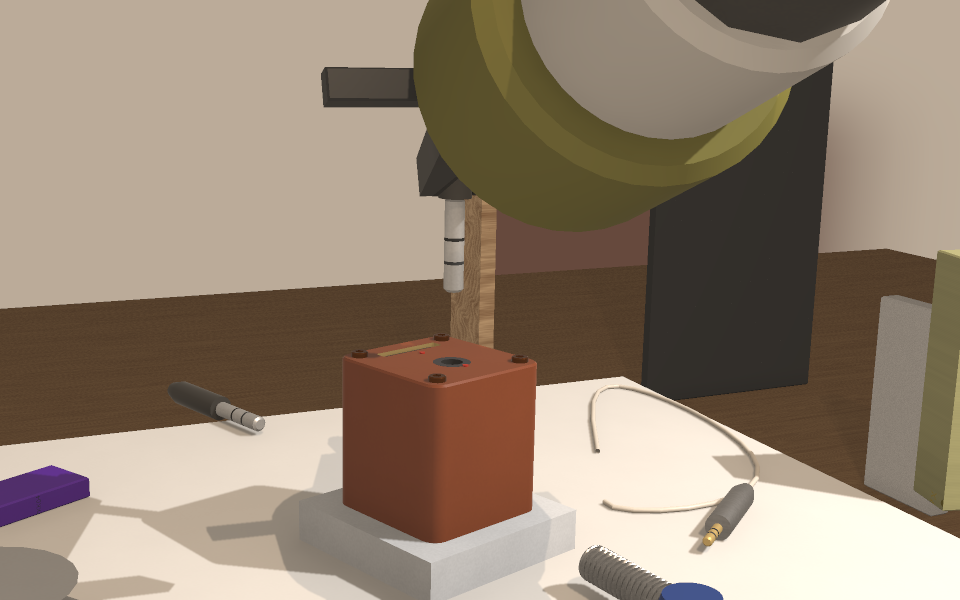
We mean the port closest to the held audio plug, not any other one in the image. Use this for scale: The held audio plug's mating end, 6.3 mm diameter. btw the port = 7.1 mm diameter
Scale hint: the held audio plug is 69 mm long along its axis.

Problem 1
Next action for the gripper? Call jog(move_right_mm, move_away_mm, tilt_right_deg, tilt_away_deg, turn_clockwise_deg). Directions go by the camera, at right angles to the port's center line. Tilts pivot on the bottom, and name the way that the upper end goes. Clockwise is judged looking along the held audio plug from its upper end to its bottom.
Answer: jog(-0.1, 0.1, 0, 0, 0)
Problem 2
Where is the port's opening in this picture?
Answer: (451, 362)
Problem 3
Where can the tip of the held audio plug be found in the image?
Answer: (453, 291)
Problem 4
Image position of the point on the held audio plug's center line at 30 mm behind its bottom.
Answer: (455, 197)
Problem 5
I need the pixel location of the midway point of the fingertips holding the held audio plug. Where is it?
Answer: (452, 177)
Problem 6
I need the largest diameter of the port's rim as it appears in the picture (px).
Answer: 22 px
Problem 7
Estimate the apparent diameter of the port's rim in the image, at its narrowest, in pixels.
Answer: 6 px
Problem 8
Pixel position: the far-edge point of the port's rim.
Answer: (451, 359)
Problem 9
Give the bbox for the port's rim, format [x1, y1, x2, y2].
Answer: [440, 359, 462, 364]
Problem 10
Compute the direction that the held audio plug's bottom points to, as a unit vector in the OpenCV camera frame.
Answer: [-0.02, 0.98, 0.21]
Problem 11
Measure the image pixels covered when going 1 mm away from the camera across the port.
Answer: 0.8
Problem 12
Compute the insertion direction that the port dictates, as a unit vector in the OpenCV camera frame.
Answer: [-0.02, 0.98, 0.21]
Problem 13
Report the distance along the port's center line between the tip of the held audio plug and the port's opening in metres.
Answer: 0.0233 m
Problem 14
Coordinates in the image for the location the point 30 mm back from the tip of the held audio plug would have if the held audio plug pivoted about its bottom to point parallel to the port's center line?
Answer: (455, 197)
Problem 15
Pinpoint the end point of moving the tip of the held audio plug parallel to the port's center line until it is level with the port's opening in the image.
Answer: (452, 362)
